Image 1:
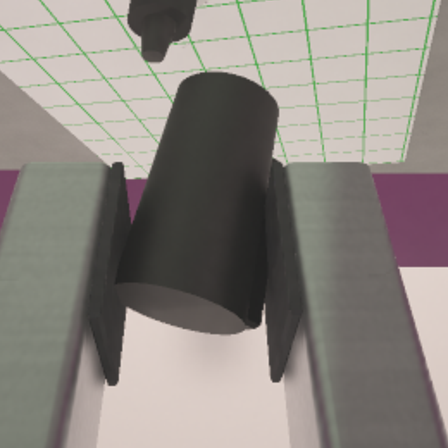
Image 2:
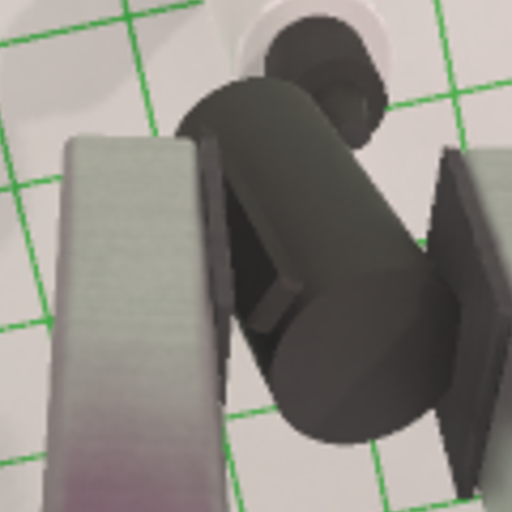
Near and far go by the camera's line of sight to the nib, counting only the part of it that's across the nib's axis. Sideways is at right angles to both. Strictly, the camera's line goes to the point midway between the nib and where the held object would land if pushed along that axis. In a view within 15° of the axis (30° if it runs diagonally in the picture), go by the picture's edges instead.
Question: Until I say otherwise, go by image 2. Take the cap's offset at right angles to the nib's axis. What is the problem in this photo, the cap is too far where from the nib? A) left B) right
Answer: A
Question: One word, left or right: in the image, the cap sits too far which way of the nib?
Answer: left
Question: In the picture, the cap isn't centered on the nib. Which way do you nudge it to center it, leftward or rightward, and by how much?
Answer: Rightward, 10.6 mm
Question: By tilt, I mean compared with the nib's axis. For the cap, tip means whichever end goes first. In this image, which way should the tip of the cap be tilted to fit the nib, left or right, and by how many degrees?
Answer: Right, 6 degrees
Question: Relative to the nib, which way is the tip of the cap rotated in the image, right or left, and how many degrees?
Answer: Left, 6 degrees
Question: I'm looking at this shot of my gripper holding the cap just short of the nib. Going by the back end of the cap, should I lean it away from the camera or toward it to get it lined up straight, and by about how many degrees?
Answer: Toward the camera, 7°
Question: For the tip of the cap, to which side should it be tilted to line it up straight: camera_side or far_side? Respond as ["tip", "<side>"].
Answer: ["tip", "far_side"]
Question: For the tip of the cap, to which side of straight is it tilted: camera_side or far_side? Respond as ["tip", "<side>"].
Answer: ["tip", "camera_side"]
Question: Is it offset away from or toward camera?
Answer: Toward
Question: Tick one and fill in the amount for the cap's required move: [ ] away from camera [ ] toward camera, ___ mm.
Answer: Away from camera, 7.3 mm
